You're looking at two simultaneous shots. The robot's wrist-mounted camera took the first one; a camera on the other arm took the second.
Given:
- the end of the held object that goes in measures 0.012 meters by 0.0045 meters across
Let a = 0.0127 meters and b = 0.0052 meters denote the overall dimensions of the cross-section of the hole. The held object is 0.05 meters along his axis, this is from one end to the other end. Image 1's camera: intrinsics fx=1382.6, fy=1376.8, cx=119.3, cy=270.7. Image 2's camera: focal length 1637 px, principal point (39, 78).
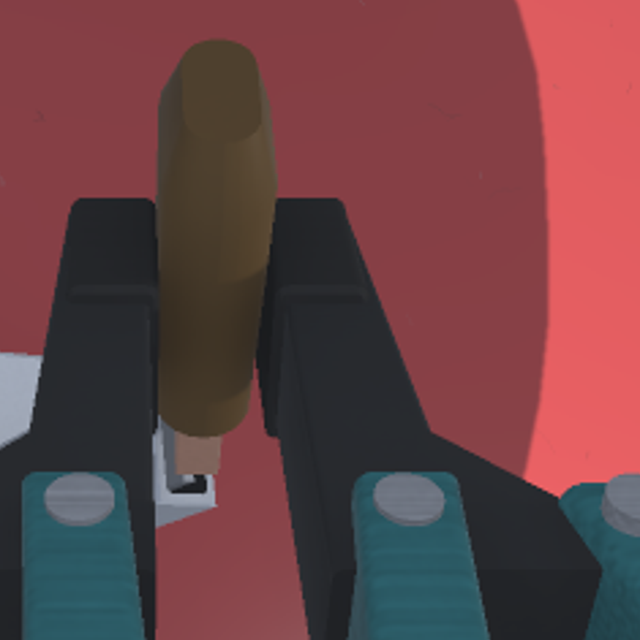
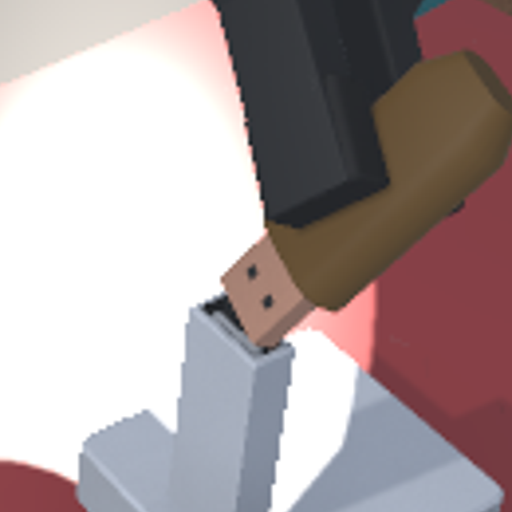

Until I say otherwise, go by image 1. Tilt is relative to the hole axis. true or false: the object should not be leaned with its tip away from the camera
true
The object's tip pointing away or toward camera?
away
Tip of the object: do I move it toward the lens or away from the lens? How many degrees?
Toward the lens, 20°
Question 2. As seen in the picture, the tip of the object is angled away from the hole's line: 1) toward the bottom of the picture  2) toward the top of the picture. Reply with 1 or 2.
1
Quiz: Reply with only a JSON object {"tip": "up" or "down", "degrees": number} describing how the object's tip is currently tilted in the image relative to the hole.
{"tip": "down", "degrees": 29}
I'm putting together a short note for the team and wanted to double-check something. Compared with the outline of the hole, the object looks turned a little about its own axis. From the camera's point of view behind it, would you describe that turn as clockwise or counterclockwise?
Clockwise
